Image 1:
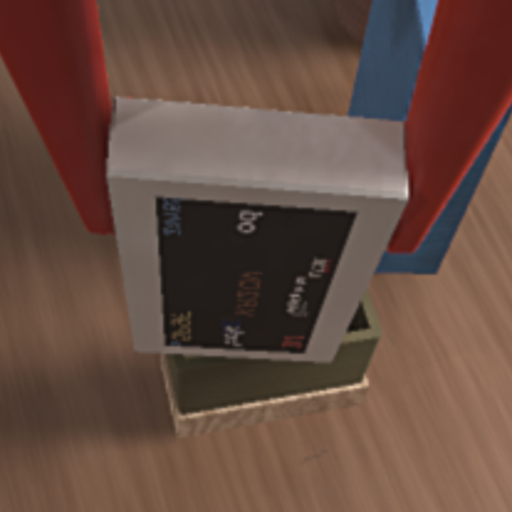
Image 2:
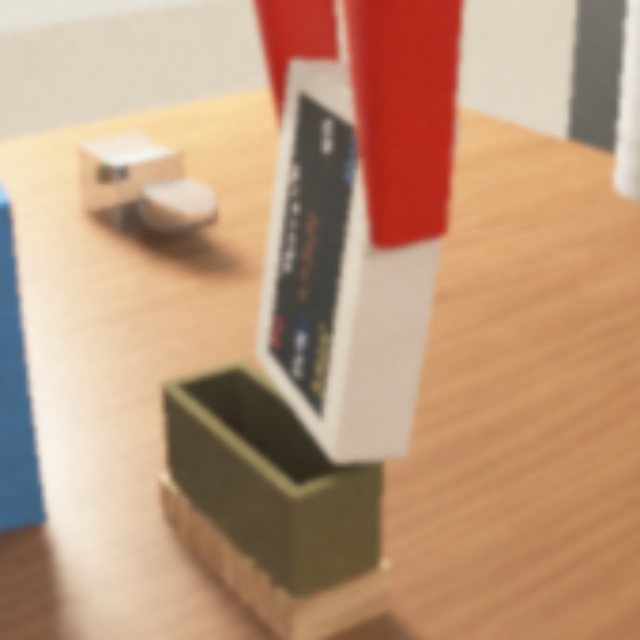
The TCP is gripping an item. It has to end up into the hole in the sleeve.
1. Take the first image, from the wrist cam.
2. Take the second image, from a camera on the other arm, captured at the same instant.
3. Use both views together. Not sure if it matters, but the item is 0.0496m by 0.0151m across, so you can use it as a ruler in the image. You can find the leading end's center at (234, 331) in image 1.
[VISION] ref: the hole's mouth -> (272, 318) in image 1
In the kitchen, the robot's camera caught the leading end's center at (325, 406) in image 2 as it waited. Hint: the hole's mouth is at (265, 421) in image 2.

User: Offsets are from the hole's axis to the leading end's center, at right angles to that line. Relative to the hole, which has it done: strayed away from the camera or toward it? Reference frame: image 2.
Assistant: toward
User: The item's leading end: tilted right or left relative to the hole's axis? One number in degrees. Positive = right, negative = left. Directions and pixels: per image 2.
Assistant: -7
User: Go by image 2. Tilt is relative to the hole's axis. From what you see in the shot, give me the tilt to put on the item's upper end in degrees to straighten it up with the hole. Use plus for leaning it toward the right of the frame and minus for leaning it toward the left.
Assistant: -7°
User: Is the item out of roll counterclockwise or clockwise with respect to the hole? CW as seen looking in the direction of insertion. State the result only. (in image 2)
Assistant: clockwise
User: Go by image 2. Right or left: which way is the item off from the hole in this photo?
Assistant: It's off to the right.
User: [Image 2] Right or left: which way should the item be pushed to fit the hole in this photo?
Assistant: It should be pushed to the left.
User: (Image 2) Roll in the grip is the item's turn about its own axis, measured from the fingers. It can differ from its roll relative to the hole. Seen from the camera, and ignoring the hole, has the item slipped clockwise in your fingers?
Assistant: No
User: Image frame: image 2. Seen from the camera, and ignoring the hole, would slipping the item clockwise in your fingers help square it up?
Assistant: Yes
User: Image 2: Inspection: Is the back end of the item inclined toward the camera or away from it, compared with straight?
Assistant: The back end is inclined 4° away from the camera.
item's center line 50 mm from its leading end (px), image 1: (252, 208)
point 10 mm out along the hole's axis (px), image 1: (276, 294)
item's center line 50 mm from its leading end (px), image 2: (357, 170)
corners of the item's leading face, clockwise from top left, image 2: (259, 360), (316, 358), (400, 458), (335, 463)
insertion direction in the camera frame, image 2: [-0.03, 0.89, 0.45]
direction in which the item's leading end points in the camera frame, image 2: [-0.15, 0.92, 0.37]
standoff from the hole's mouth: 7.2 mm
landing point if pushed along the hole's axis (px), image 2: (325, 437)
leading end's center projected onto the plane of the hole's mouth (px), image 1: (233, 347)
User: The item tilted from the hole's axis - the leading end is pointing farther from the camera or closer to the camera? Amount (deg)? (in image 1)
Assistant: farther, 8°
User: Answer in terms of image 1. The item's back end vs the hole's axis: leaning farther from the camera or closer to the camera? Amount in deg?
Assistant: closer, 8°
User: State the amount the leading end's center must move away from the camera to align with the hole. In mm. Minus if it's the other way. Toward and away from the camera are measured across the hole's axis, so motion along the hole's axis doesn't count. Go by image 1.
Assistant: 10.6
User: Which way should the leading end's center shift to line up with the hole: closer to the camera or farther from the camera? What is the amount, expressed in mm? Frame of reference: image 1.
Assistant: farther, 10.6 mm
